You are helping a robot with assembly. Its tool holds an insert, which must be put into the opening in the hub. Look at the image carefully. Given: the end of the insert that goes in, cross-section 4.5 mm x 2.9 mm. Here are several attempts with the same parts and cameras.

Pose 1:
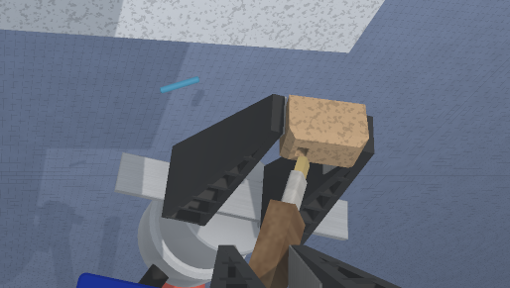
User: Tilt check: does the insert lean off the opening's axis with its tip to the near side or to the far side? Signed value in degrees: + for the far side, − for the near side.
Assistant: -2
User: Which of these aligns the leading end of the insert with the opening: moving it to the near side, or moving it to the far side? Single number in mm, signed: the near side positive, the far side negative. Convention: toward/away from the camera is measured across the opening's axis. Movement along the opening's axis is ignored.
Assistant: 2.3
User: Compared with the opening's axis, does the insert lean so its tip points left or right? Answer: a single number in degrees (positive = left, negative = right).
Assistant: -15
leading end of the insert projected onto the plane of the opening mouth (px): [304, 156]
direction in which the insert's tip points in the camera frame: [0.41, -0.75, 0.52]

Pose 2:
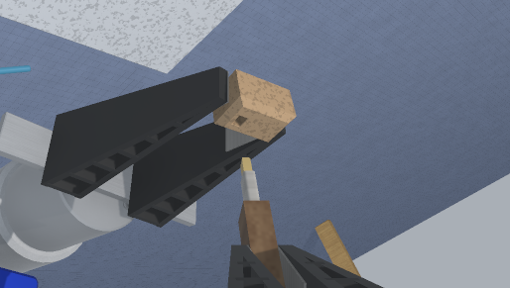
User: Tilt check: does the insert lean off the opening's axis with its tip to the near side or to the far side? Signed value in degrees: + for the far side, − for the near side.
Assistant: 0
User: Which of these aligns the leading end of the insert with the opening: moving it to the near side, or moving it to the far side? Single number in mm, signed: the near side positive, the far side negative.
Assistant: 1.9
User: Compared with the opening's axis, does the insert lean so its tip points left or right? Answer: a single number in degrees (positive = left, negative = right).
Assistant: 0
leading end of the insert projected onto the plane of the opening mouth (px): [239, 124]
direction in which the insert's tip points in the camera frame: [0.00, -0.70, 0.71]

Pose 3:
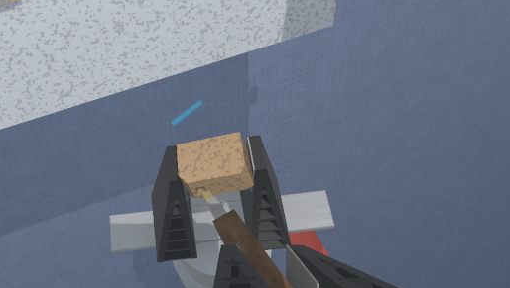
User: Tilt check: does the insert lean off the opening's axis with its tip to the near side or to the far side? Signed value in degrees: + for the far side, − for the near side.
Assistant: 27
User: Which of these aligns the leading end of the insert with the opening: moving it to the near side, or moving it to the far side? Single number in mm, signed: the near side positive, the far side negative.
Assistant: -5.2
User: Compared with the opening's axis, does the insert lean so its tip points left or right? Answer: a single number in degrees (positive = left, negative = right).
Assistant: 18
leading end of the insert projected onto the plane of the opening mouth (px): [205, 183]
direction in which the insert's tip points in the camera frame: [-0.27, -0.34, 0.90]

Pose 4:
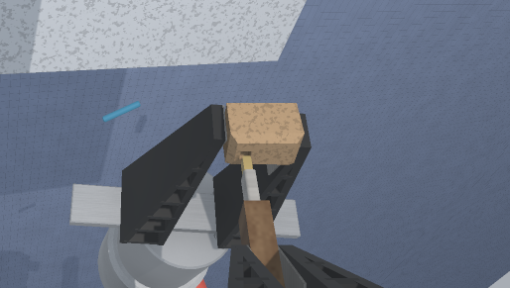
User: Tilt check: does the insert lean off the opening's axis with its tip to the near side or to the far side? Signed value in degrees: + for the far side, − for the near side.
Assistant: 0
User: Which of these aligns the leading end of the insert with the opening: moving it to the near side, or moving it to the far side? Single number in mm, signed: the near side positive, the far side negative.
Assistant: 0.0
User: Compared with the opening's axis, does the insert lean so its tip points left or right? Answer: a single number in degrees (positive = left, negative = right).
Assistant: 0
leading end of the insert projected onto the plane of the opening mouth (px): [245, 155]
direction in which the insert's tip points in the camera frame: [0.00, -0.72, 0.69]

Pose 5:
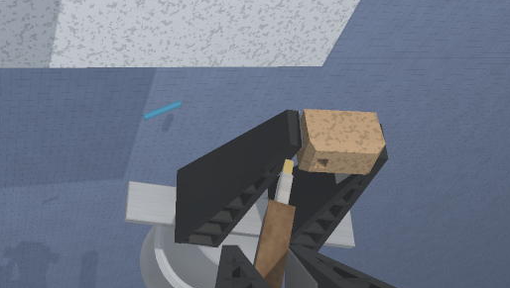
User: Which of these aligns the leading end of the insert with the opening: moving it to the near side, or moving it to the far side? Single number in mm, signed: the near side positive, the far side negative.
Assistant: -4.1
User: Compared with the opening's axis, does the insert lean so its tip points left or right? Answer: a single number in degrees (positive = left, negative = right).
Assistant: -15
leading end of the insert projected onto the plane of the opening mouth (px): [288, 160]
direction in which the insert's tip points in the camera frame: [0.33, -0.70, 0.64]

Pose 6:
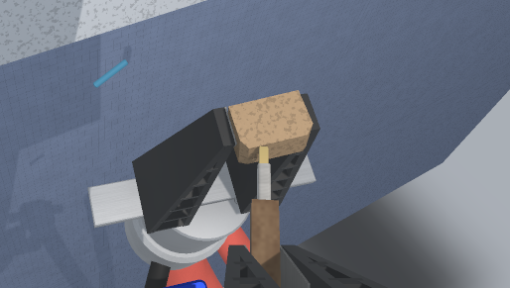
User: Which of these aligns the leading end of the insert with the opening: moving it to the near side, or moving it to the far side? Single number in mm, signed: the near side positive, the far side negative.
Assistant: -5.3
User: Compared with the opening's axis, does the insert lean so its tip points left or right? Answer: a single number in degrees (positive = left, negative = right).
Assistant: -18
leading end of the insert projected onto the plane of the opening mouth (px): [262, 147]
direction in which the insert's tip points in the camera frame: [0.11, -0.84, 0.53]
